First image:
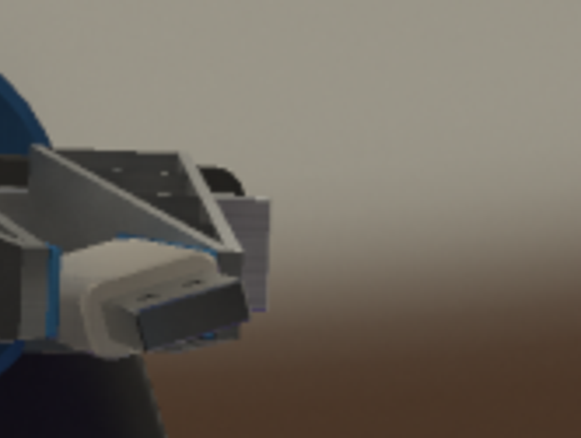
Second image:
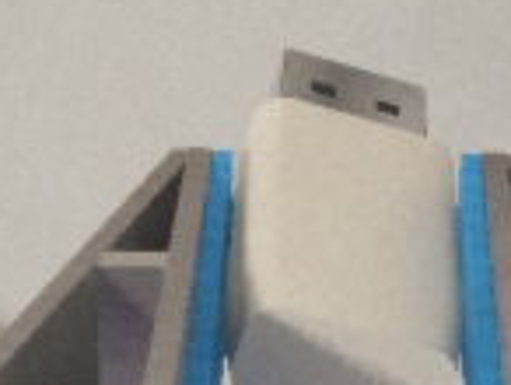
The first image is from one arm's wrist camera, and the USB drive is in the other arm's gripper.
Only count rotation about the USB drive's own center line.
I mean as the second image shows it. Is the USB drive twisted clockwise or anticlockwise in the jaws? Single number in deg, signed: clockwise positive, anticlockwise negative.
+17

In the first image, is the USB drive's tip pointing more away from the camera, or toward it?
toward

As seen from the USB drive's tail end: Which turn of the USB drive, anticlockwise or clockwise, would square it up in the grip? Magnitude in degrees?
anticlockwise, 17°

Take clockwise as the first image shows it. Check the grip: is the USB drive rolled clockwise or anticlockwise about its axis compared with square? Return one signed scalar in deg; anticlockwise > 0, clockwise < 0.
+17
